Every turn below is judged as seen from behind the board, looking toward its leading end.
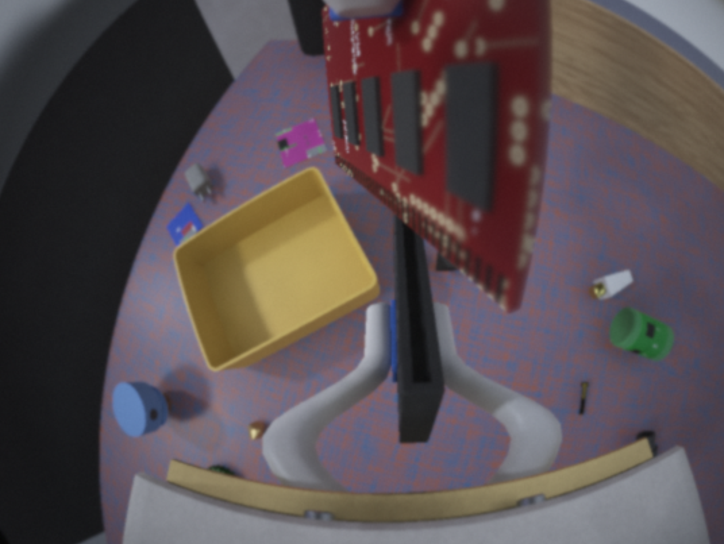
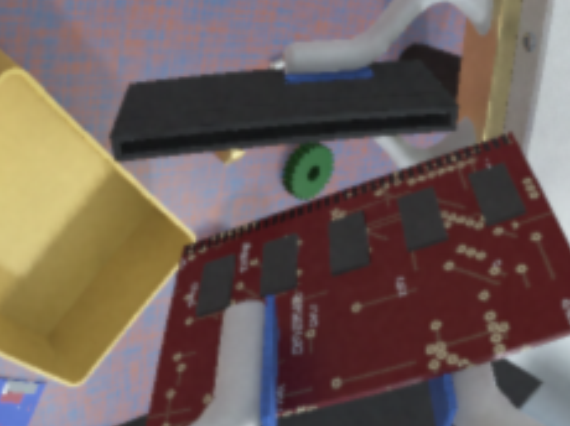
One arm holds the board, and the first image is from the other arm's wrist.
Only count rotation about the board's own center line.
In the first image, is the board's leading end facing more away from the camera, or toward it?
away
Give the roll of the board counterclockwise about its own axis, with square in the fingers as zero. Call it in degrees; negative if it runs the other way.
+23
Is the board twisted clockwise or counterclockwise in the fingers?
counterclockwise
